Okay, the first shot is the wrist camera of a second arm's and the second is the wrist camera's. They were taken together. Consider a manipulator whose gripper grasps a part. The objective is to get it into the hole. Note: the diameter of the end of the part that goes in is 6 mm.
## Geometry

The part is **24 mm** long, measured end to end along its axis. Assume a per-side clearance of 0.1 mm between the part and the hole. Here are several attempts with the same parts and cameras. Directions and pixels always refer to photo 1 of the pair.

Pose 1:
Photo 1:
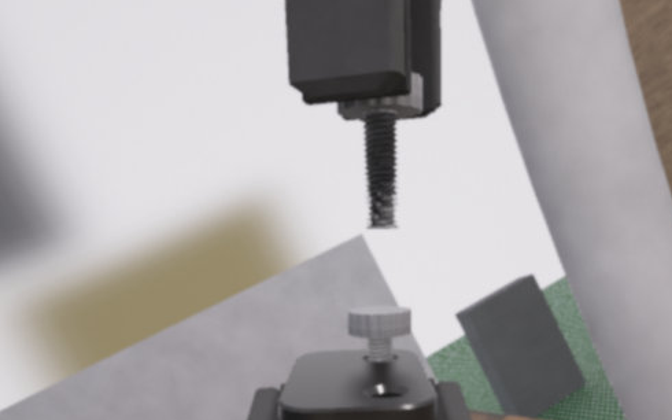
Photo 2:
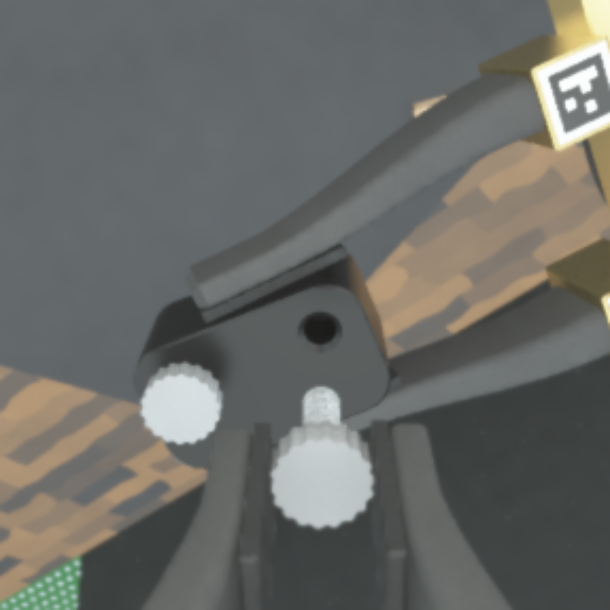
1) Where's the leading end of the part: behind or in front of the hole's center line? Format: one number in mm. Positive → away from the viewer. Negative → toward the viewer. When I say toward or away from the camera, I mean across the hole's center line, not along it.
0

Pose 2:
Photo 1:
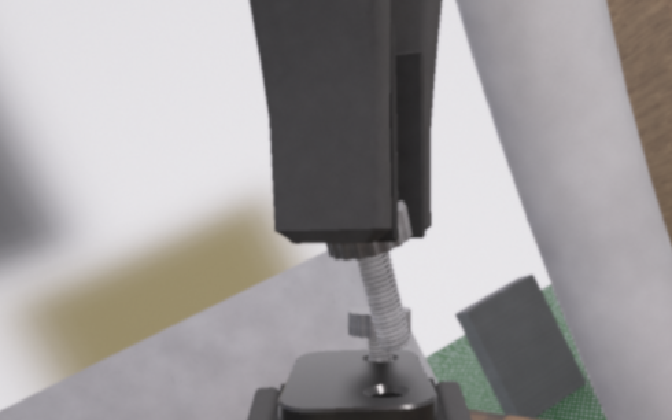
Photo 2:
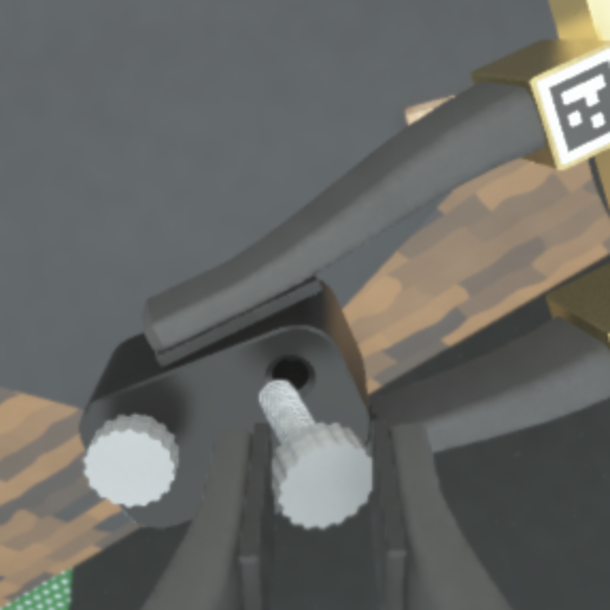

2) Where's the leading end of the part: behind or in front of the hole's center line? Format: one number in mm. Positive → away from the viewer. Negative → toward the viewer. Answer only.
+2
